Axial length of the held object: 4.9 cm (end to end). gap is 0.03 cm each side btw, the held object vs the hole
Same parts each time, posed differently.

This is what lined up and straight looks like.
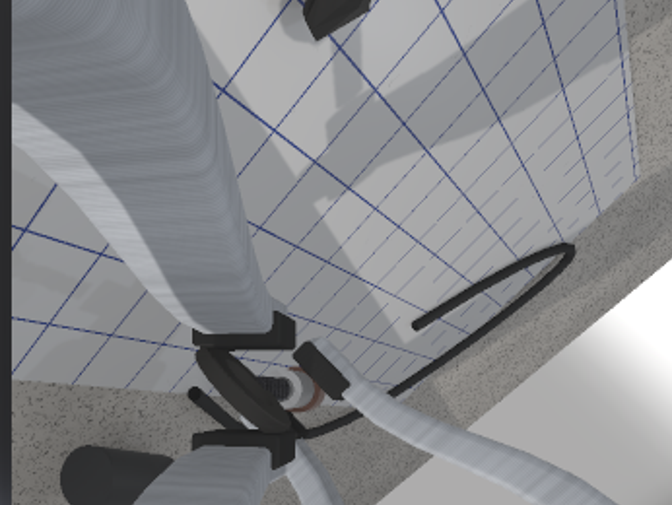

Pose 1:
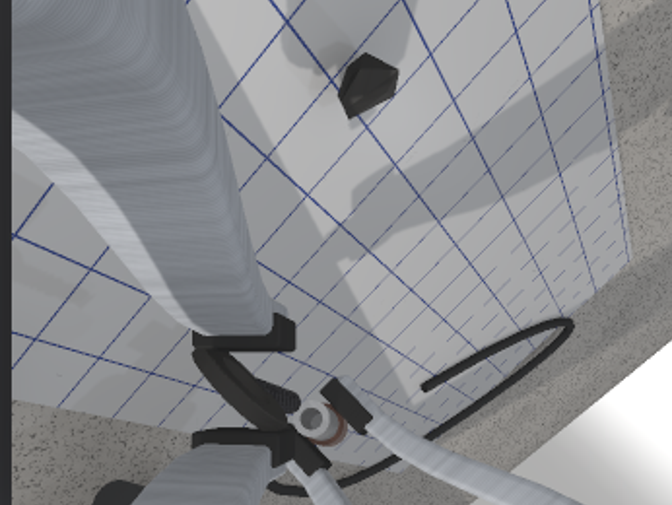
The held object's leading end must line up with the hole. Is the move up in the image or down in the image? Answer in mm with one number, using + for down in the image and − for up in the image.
2
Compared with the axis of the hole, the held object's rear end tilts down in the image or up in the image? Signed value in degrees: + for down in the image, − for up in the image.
0
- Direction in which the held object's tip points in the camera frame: [0.35, 0.09, 0.93]
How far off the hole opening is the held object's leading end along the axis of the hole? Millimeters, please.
Unclear from nearly end-on: about 6 to 28 mm. A look from the side would settle it.

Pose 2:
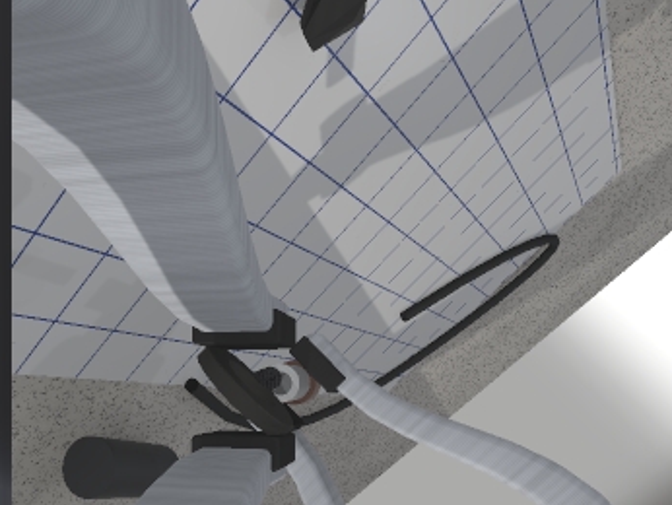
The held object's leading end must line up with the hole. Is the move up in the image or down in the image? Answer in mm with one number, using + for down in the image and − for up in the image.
2
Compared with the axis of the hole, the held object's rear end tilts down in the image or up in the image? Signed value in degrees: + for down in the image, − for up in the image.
4
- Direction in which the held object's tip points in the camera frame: [0.18, -0.10, 0.98]
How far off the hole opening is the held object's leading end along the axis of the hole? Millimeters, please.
Unclear from nearly end-on: about 0 to 16 mm. A look from the side would settle it.

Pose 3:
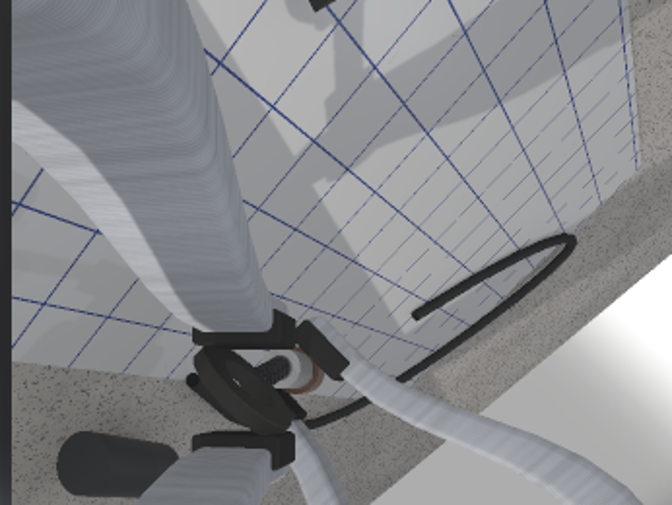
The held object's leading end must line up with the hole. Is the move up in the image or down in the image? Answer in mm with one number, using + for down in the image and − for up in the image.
0
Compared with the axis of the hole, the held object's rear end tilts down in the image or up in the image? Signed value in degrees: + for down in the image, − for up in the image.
9
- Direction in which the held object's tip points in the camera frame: [0.26, -0.17, 0.95]
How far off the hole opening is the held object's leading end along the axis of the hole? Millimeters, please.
Unclear from nearly end-on: about 0 to 4 mm. A look from the side would settle it.

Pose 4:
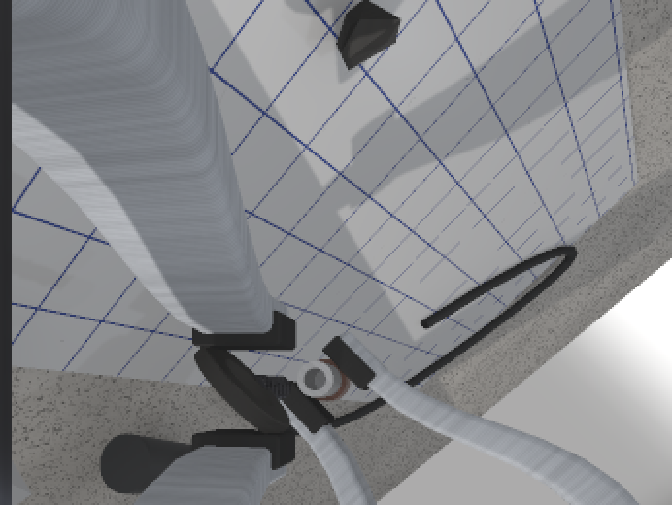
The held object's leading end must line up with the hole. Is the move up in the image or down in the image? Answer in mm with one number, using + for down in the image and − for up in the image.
-3
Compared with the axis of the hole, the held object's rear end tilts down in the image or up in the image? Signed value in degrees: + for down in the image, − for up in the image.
1
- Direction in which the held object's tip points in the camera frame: [0.27, -0.03, 0.96]
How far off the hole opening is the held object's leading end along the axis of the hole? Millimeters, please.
Unclear from nearly end-on: about 8 to 30 mm. A look from the side would settle it.

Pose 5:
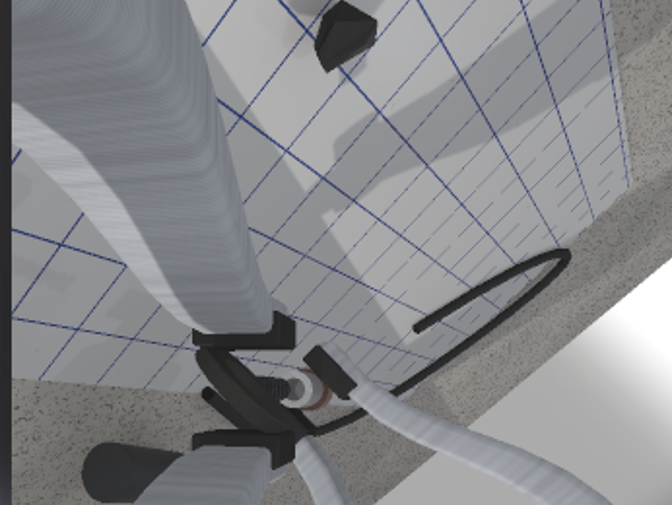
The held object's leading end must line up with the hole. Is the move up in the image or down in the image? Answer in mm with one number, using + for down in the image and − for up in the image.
0
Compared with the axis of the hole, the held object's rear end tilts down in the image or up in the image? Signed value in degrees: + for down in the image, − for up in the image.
0
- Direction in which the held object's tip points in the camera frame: [0.26, -0.02, 0.97]
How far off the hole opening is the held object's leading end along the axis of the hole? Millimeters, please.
Unclear from nearly end-on: about 2 to 23 mm. A look from the side would settle it.

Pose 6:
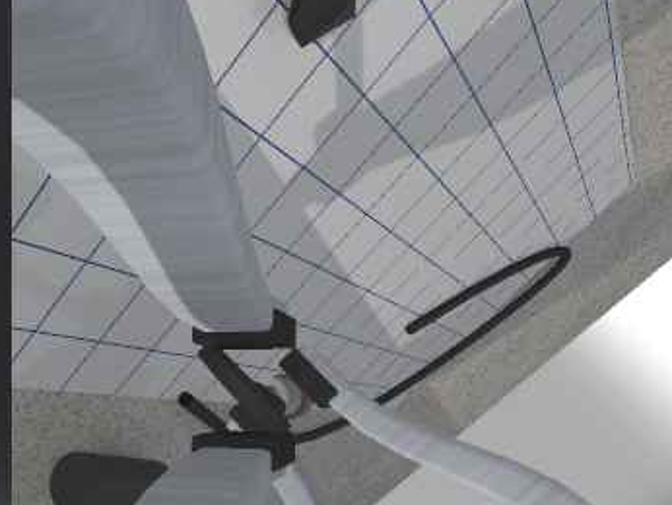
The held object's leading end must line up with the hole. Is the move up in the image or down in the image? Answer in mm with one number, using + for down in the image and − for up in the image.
-3
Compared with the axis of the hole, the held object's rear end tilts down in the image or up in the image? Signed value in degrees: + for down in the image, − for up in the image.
-8
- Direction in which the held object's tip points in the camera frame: [0.22, 0.11, 0.97]
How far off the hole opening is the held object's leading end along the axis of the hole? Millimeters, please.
Unclear from nearly end-on: about 0 to 4 mm. A look from the side would settle it.

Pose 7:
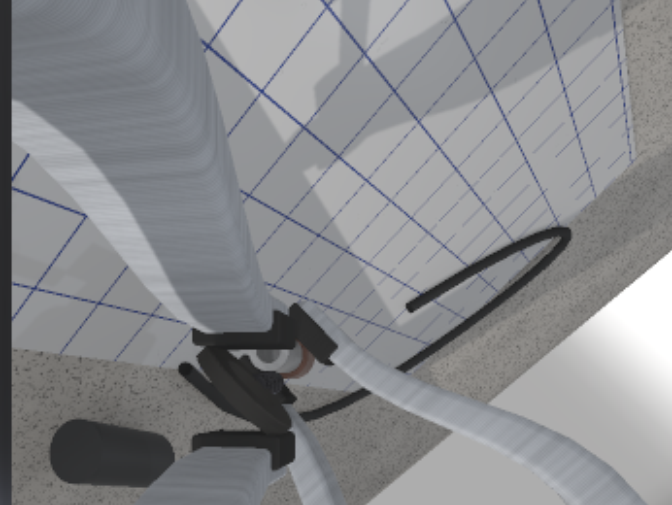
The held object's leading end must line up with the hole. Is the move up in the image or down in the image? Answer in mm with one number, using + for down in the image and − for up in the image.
-8
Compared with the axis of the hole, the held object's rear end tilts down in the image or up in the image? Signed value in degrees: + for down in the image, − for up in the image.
3
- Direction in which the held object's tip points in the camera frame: [0.21, -0.07, 0.98]
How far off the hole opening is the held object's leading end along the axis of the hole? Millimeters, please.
Unclear from nearly end-on: about 0 to 4 mm. A look from the side would settle it.
